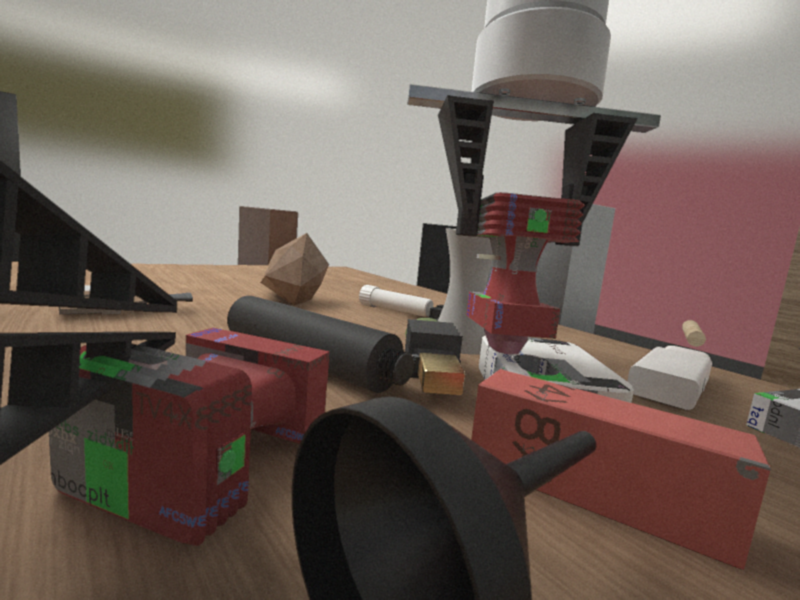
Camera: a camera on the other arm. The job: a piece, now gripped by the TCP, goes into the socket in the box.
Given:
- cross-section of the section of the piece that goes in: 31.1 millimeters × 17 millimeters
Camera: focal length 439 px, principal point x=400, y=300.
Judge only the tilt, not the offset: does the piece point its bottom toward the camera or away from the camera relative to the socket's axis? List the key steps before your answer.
If it were straight, the piece would be seen about 75° from end-on
It's seen about 79° from end-on
Its top leans 79 - 75 = 4° away from the camera, so its bottom points toward the camera
=> Toward
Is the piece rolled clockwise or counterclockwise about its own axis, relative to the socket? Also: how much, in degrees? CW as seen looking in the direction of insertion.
Counterclockwise, 4 deg
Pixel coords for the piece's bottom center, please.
x=503, y=349
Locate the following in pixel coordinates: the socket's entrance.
x=534, y=363
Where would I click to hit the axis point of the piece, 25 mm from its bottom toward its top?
x=509, y=298
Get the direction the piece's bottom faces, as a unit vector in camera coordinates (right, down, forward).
[-0.09, 0.99, 0.11]
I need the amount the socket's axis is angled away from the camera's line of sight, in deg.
74 deg
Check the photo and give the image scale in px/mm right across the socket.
2.2
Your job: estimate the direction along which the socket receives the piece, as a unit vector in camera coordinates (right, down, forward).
[-0.09, 0.98, 0.18]
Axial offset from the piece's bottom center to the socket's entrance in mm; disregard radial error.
5.3 mm
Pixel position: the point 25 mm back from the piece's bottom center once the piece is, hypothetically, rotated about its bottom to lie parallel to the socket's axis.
x=510, y=299
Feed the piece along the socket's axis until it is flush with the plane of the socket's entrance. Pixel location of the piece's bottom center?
x=501, y=359
